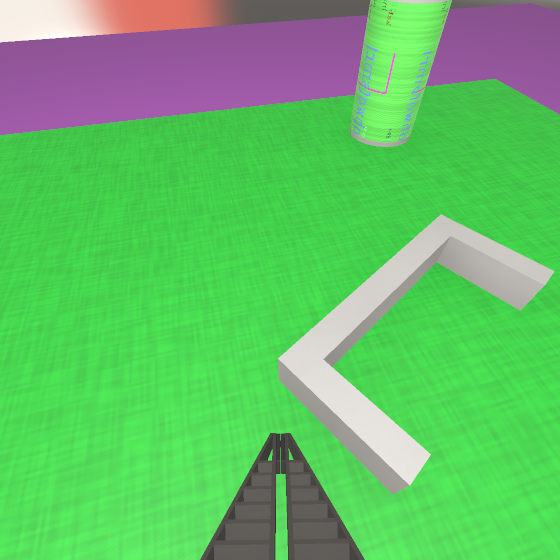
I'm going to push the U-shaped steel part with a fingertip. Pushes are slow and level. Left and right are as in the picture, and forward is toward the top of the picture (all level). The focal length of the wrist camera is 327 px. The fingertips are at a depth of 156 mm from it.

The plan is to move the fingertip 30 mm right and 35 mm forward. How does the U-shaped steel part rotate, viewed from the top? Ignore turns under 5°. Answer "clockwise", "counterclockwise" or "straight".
straight

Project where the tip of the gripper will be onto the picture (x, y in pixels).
(335, 370)

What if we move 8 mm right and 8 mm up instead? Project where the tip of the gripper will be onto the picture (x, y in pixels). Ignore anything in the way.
(298, 434)

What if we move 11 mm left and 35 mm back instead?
(253, 532)

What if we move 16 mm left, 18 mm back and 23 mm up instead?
(238, 473)

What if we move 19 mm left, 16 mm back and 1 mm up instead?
(238, 476)
